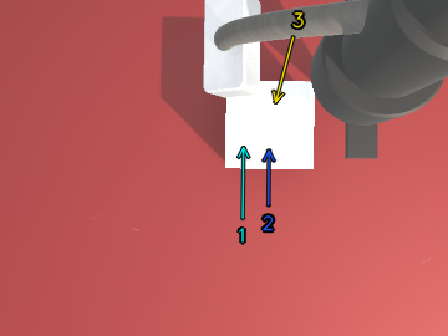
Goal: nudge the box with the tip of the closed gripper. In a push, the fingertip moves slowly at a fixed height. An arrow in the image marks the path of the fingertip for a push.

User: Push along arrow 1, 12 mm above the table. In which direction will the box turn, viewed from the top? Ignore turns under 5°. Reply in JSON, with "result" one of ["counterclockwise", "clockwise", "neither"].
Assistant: {"result": "clockwise"}
